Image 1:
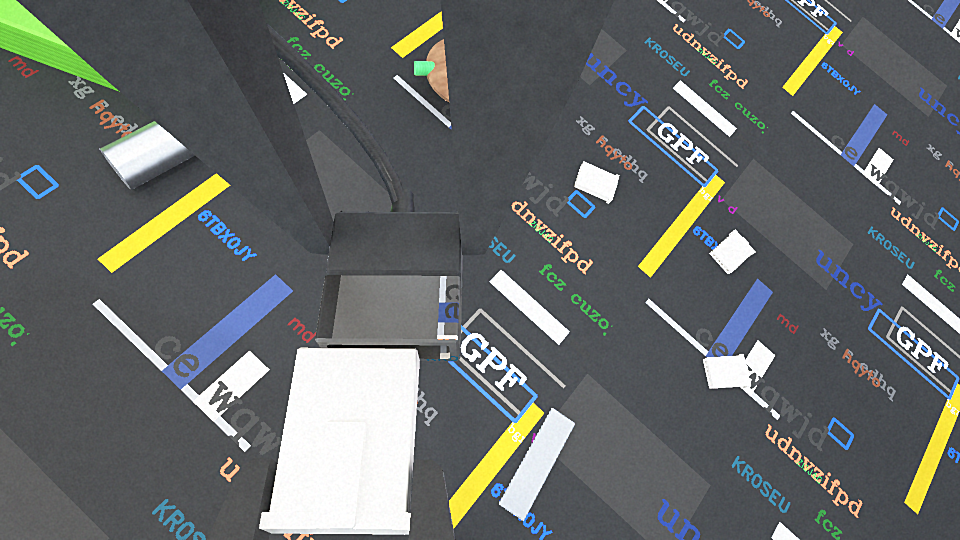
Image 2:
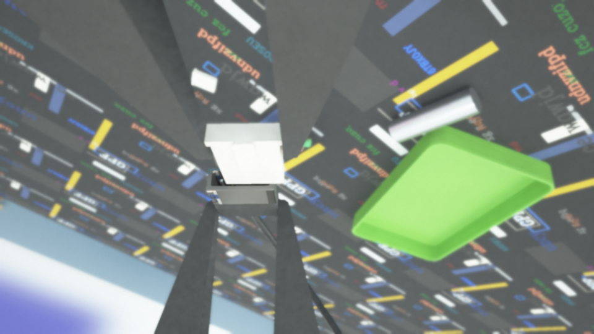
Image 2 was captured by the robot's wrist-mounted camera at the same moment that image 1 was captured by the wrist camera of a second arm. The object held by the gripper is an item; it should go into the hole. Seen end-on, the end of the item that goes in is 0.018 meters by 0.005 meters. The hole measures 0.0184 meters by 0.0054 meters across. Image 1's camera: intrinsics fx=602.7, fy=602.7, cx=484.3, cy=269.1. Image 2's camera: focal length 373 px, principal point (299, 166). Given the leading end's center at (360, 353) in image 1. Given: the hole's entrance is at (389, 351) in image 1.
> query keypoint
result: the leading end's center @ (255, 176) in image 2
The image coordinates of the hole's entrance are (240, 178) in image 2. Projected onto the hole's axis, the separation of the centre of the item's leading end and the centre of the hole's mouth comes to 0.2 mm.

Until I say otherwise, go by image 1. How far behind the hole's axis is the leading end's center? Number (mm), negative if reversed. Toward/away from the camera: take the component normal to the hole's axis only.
1.3

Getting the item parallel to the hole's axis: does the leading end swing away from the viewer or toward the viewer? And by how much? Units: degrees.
0°

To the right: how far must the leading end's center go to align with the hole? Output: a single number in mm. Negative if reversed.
4.4

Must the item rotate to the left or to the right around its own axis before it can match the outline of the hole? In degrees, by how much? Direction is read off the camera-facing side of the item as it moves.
0°

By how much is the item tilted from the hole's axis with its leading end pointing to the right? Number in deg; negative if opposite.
0
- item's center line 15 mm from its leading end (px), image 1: (348, 453)
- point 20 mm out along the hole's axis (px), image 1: (377, 488)
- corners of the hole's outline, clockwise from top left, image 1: (325, 344), (448, 345), (450, 358), (333, 358)
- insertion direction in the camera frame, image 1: [0.01, -0.87, 0.50]
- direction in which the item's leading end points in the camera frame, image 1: [0.01, -0.87, 0.50]
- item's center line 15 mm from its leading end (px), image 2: (249, 152)
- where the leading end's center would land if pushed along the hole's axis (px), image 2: (255, 176)
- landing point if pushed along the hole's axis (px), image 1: (360, 352)

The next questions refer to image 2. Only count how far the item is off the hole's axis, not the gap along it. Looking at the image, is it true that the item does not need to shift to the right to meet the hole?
Yes

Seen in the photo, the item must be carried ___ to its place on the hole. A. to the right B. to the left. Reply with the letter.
B
